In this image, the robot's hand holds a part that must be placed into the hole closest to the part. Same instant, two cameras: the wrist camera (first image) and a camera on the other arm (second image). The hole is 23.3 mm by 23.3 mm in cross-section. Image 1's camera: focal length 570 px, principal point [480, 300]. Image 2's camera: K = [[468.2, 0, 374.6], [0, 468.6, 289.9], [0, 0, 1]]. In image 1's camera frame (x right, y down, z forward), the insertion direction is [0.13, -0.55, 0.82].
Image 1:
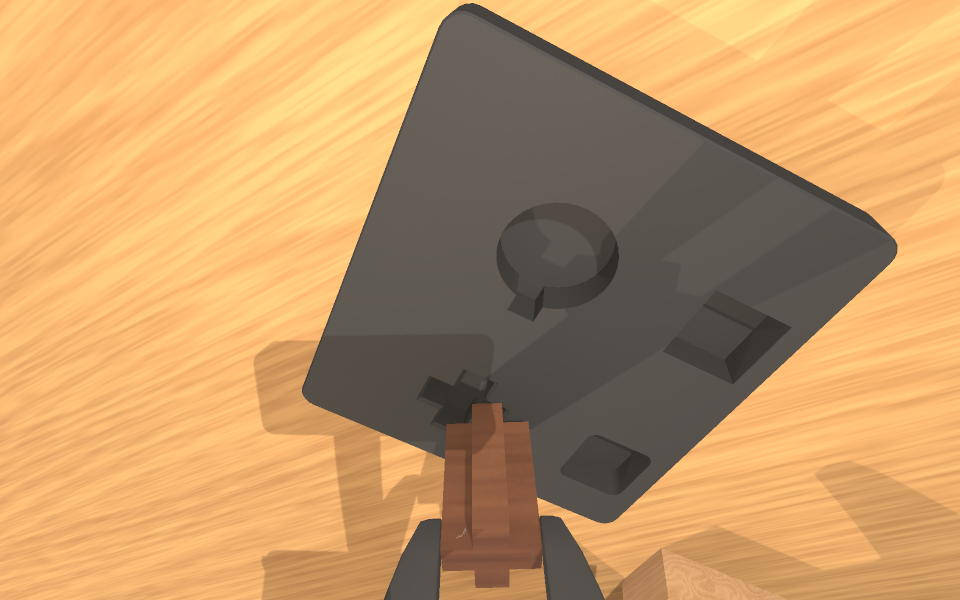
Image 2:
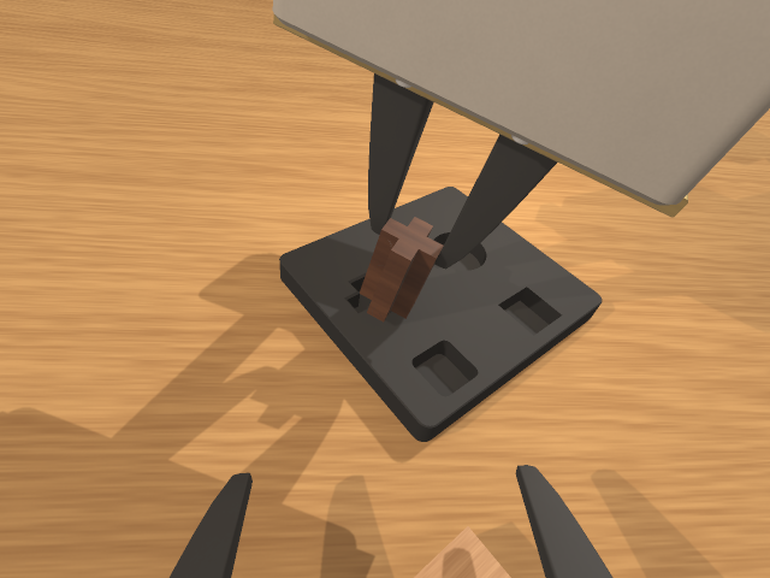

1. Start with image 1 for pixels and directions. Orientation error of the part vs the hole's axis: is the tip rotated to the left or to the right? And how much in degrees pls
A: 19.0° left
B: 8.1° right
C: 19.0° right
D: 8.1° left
D

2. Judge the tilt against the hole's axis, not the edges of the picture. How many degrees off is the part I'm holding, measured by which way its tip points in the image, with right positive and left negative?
-8.1°

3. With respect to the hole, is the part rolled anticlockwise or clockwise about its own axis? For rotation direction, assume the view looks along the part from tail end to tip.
Anticlockwise

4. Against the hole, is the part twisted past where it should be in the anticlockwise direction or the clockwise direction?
anticlockwise

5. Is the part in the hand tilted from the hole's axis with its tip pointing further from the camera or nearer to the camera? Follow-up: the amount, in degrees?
1.8° further

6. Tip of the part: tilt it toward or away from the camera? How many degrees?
Toward, 1.8°

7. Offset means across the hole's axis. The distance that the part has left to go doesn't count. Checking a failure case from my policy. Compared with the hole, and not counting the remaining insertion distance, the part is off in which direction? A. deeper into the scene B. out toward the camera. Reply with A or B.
A
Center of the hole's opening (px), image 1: [462, 405]
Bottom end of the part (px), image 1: [487, 433]
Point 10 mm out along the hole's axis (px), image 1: [457, 431]
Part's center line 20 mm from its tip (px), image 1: [489, 492]
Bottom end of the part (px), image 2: [386, 300]
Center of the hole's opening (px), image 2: [373, 294]
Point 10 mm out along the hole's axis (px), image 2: [376, 278]
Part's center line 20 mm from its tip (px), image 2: [399, 269]
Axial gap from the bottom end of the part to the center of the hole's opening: 5 mm
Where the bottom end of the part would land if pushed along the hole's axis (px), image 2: [384, 307]
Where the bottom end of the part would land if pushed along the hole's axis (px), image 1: [490, 419]
